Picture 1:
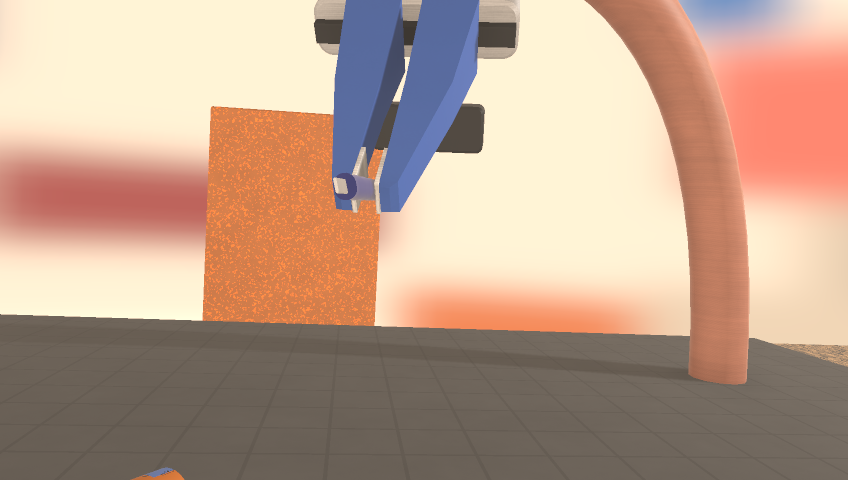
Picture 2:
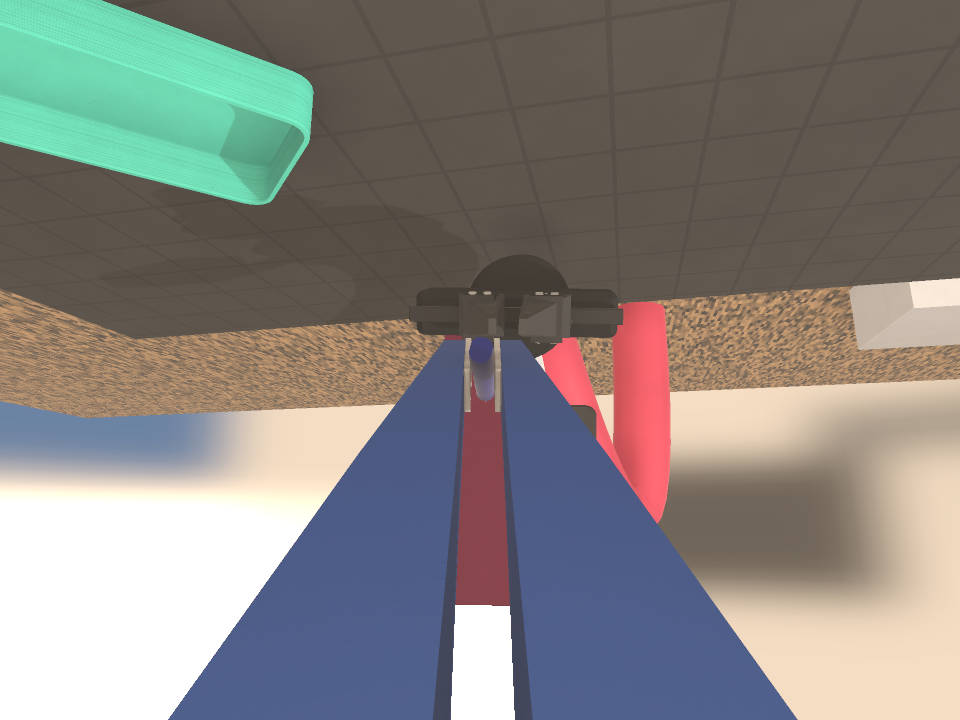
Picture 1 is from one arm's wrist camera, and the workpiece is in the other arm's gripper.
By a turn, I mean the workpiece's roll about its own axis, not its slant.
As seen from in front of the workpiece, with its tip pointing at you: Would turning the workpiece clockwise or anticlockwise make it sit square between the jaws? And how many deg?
14 degrees clockwise
